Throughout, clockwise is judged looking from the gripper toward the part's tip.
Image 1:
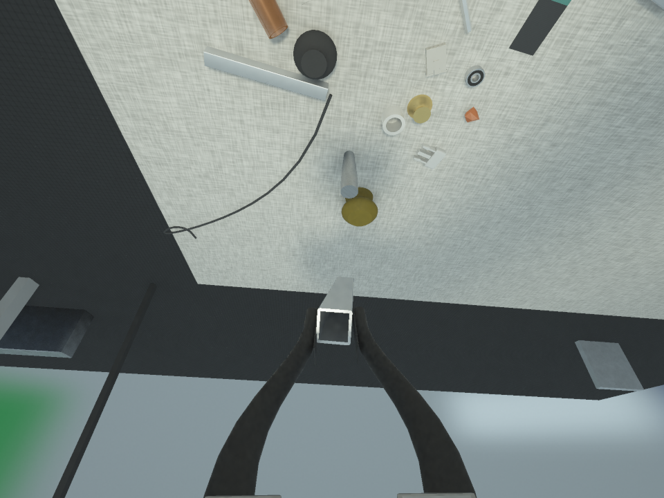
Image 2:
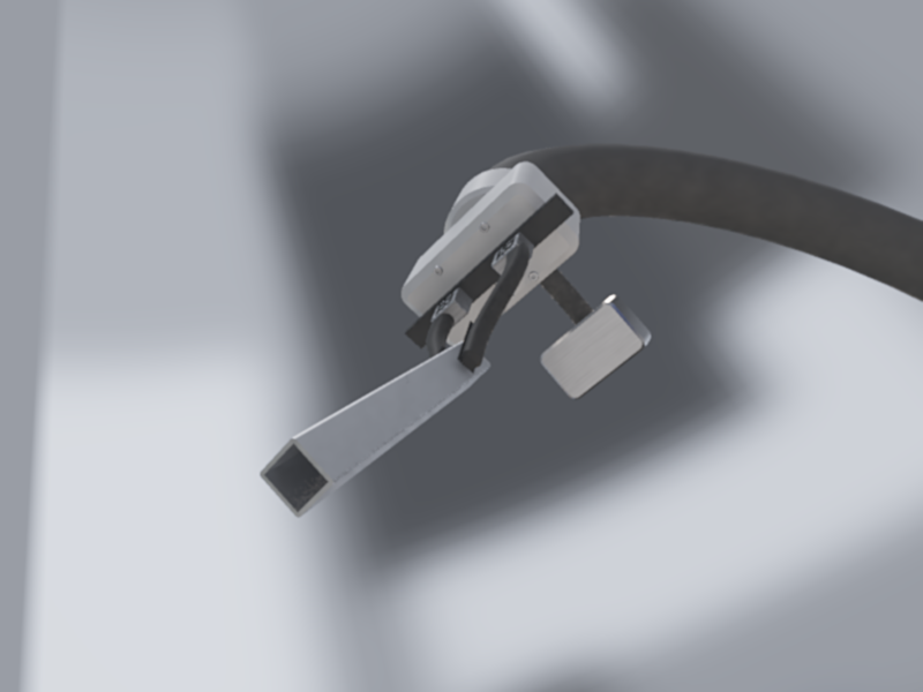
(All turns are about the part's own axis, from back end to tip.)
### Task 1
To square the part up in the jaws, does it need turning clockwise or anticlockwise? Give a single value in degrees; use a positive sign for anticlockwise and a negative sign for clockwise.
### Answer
5
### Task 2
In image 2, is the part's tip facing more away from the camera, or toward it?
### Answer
toward
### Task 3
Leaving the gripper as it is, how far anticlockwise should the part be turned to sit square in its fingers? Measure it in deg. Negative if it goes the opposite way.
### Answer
5
